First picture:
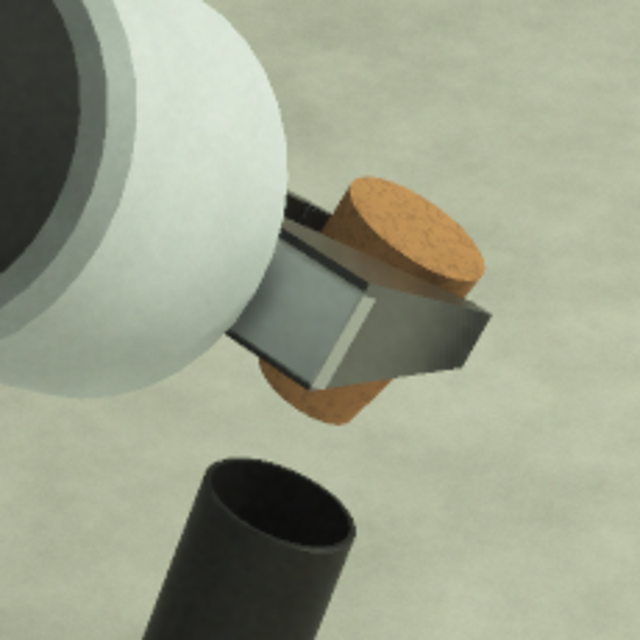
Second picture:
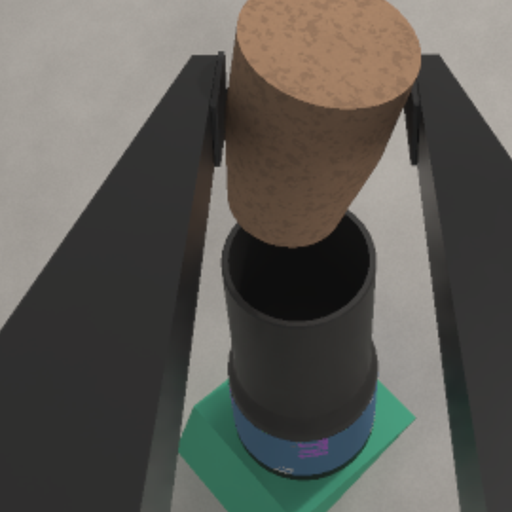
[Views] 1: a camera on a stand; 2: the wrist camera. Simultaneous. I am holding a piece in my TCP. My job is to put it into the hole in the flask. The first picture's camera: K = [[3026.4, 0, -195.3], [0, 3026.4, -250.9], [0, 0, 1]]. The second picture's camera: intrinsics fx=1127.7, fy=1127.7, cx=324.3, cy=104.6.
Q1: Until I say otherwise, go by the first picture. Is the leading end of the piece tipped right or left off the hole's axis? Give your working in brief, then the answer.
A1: Leading end at (306, 386)
30 mm back along its center line: (382, 277)
If it were straight, that would be at (354, 261)
The difference has a component of 32.1 px right
At about 5.03 px/mm, that's 32.1 / 5.03 = 6.4 mm
Its rear end leans asin(6.4 / 30) = 12° that way, so its leading end points left
Final answer: Left
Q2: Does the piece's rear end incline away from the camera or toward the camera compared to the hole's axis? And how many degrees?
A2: Toward, 1°
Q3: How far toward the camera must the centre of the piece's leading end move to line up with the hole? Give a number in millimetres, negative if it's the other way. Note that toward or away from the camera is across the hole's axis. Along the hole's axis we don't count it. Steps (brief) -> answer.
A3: The first picture: leading end at (306, 386), hole at (280, 502)
The second picture: leading end at (284, 199), hole at (298, 258)
Let g be the gap along the axis, d the offset away from the first picture's camera, and s the offset to the right in the first picture
s ≈ -3.7 mm
In the first picture it looks 23.9 mm out along the axis: 0.89 g + 0.45 d = 23.9
In the second picture it looks 11.4 mm out along the axis: 0.52 g + 0.78 d + 0.34 s = 11.4
Solving: g = 28.1 mm, d = -2.5 mm
Final answer: -2.5
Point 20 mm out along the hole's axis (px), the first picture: (311, 421)
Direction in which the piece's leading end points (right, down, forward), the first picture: [-0.46, 0.81, 0.35]
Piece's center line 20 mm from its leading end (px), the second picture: (304, 131)
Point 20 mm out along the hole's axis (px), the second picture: (296, 205)
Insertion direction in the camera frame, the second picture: [0.00, 0.63, 0.77]
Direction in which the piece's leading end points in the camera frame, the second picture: [-0.20, 0.68, 0.71]
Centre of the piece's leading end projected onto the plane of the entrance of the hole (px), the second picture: (288, 274)
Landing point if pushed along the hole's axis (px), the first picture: (261, 501)
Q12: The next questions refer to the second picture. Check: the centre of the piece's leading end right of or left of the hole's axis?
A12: Left
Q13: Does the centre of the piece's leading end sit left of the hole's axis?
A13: Yes
